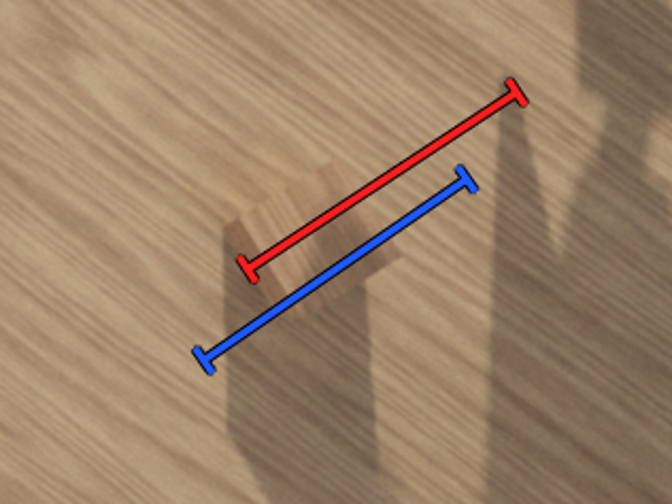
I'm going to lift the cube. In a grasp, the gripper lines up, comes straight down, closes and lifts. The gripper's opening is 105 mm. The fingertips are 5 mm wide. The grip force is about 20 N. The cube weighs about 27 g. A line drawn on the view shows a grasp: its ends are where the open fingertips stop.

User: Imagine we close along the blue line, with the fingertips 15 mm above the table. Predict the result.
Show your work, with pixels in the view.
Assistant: Open fingertips: (203, 360) and (466, 179)
Way in: clear.
The fingers overlap it by 20 mm from their tips.
Width at the pads: 35 mm
Once gripped, the pads press on it head-on.
Weight: about 27 g
Center of mass: (305, 241), 13 mm horizontally from the middle of where it's gripped
The pads can hold that.
Answer: It's held firmly, and lifts cleanly.
